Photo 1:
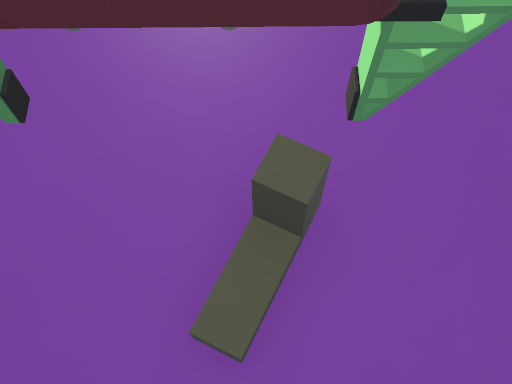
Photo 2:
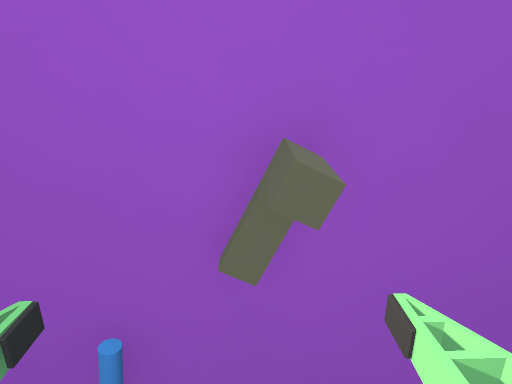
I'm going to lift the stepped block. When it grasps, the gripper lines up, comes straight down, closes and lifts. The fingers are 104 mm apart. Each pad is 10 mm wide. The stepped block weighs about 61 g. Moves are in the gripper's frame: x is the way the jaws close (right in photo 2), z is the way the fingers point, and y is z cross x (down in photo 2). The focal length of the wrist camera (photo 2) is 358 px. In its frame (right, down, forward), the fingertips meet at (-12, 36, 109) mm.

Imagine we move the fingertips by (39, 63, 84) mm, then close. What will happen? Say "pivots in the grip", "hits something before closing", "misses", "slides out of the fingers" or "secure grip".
misses
